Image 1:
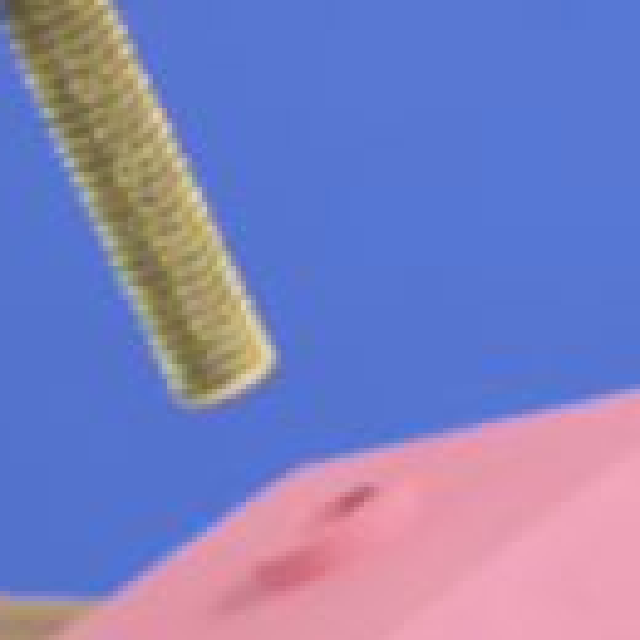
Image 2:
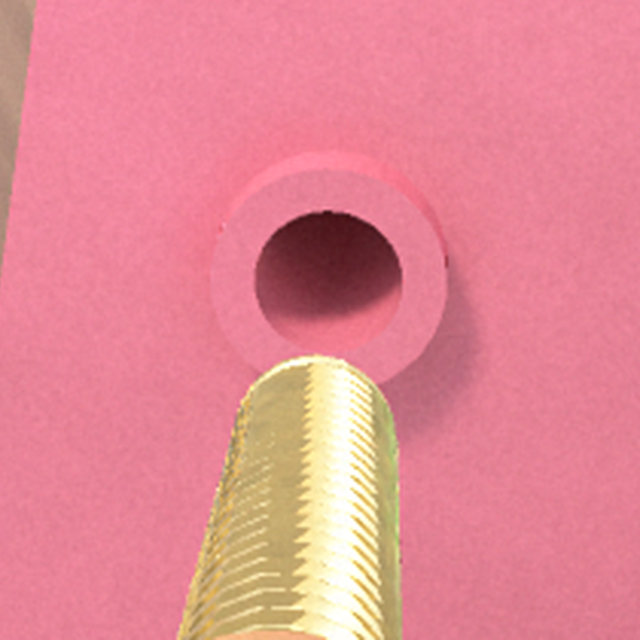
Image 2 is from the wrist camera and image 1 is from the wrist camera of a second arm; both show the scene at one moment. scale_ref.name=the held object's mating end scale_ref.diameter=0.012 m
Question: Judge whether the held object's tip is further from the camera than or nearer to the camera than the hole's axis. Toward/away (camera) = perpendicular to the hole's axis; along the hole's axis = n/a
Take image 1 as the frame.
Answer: further
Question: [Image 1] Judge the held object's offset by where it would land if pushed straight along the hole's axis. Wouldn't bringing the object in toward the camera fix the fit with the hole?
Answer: Yes
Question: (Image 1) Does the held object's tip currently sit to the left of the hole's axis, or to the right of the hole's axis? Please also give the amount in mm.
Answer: 2 mm left
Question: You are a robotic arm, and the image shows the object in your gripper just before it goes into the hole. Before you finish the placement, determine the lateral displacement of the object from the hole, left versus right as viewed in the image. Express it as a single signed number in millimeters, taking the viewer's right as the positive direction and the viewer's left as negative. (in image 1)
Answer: -2 mm
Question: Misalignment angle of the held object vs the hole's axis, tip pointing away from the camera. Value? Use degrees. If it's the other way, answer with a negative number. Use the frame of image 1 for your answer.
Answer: 11
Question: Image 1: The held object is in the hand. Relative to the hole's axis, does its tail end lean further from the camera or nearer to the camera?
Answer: nearer
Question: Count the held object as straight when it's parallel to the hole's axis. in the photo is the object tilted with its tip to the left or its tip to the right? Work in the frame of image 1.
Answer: left
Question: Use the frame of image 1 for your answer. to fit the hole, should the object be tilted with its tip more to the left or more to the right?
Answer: right
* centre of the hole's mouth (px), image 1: [327, 515]
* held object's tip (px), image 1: [225, 379]
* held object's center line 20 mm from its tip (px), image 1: [150, 216]
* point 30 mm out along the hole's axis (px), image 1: [188, 277]
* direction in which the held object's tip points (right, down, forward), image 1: [0.34, 0.88, 0.34]
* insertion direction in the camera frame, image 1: [0.47, 0.86, 0.19]
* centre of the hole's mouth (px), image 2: [328, 282]
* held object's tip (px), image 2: [314, 436]
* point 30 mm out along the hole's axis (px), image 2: [295, 493]
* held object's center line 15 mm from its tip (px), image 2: [305, 520]
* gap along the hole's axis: 18 mm
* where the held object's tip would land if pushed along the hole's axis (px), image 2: [331, 317]
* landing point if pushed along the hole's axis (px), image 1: [308, 521]
